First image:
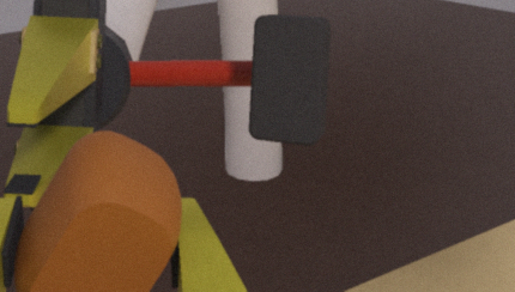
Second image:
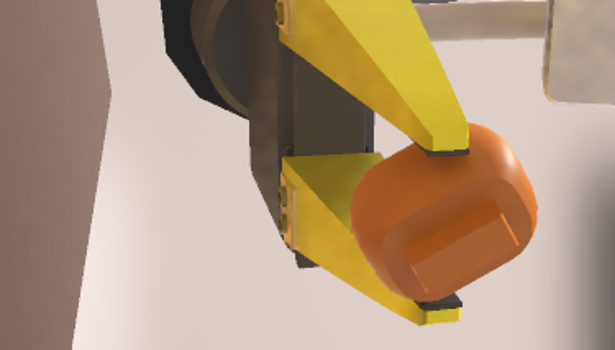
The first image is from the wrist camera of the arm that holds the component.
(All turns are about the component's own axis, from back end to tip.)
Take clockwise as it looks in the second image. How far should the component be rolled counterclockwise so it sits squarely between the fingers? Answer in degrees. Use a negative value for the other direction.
-30.2

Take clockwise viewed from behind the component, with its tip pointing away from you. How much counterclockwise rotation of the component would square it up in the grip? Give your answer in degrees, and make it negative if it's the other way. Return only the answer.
30.2

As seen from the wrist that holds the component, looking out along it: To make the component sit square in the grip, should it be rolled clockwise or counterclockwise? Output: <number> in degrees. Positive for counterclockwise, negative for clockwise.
30.2
